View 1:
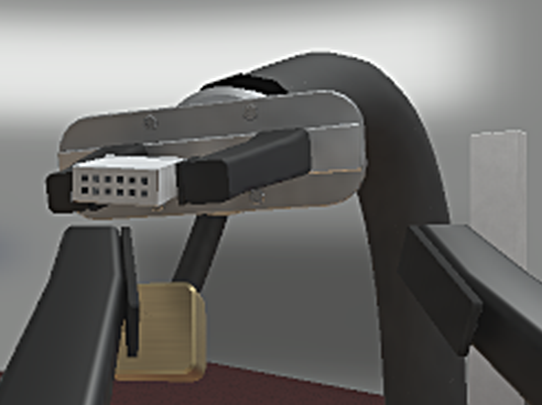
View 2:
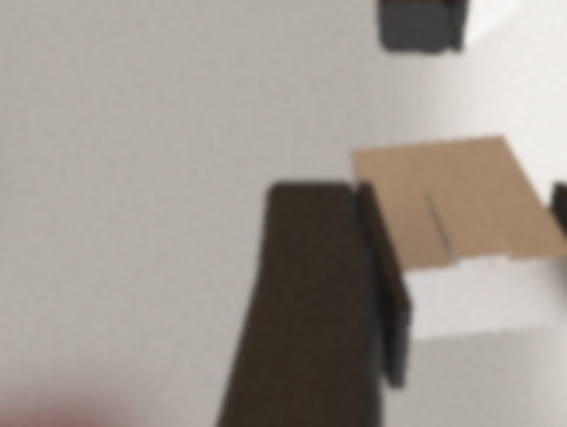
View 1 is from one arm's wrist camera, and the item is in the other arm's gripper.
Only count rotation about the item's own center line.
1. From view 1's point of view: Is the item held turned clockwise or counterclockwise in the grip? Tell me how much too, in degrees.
clockwise, 7°
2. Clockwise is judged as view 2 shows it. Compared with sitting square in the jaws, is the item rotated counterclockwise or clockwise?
counterclockwise
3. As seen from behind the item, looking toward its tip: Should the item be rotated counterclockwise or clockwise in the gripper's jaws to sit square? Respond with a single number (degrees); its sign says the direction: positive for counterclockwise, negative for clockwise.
-7
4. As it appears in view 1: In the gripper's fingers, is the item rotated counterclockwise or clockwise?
clockwise
